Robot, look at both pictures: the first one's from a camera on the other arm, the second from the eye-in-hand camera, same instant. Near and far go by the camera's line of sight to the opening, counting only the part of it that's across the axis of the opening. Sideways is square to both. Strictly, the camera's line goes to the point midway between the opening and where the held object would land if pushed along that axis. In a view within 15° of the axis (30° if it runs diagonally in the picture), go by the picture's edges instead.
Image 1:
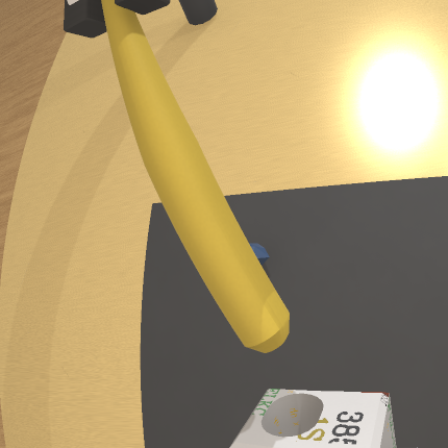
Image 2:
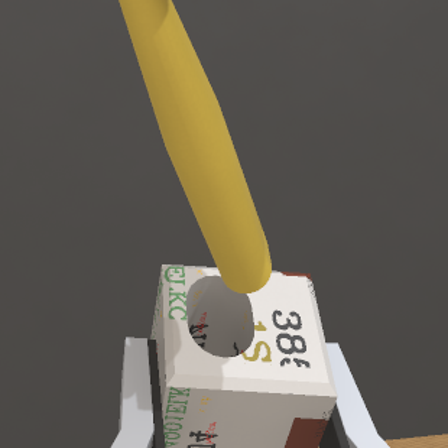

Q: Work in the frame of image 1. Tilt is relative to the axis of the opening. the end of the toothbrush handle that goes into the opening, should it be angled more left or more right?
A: left
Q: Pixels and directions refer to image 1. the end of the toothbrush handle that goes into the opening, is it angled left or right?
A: right
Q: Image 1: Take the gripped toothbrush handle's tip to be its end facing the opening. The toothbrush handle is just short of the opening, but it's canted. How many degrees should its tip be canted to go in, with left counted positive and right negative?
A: +21°
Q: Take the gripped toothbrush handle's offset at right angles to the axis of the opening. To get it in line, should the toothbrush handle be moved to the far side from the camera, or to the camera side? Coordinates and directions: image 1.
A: To the far side from the camera, 5.6 mm.
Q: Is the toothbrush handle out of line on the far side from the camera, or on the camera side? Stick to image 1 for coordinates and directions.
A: On the camera side, 5.6 mm.
